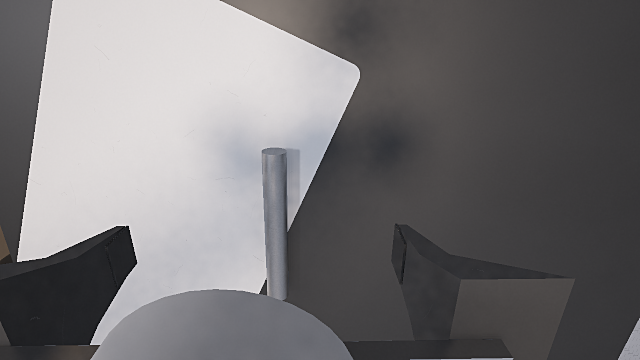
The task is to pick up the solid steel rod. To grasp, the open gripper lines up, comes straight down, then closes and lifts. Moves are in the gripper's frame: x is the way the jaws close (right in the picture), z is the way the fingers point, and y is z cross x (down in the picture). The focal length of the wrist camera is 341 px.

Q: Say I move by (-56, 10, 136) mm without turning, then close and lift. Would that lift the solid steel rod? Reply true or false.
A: false
